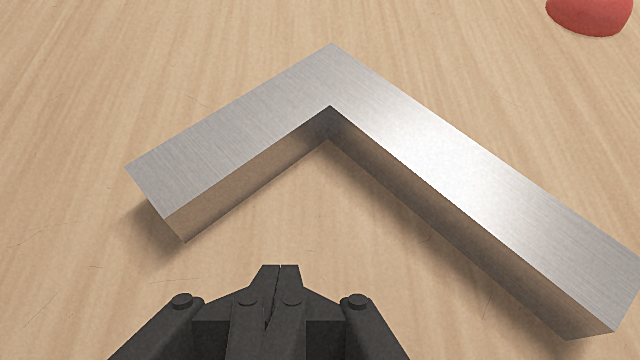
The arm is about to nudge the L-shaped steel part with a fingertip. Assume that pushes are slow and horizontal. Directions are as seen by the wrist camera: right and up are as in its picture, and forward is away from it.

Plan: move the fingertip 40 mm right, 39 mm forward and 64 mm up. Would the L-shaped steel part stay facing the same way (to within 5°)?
Yes.
